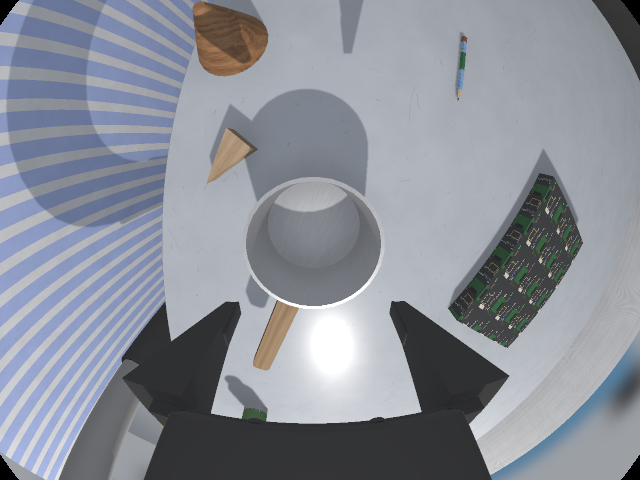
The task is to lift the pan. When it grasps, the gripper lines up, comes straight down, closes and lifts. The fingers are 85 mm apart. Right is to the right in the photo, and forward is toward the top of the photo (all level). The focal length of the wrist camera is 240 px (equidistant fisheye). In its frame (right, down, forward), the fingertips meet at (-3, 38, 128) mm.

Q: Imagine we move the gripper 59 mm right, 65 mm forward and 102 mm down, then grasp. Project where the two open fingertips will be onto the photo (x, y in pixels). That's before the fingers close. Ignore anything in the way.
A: (333, 170) and (424, 175)

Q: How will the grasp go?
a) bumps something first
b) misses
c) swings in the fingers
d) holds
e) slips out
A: a

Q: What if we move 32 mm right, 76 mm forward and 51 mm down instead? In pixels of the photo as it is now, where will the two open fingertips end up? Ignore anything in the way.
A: (297, 159) and (422, 165)

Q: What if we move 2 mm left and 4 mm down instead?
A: (239, 303) and (385, 302)

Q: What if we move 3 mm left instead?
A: (234, 307) and (384, 307)

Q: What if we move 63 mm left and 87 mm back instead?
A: (191, 381) and (290, 393)

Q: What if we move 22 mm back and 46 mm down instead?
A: (260, 293) and (370, 293)

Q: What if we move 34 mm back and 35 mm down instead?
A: (259, 316) and (371, 315)

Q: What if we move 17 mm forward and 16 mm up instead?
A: (225, 300) and (404, 299)

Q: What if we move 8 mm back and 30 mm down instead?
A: (253, 291) and (377, 291)
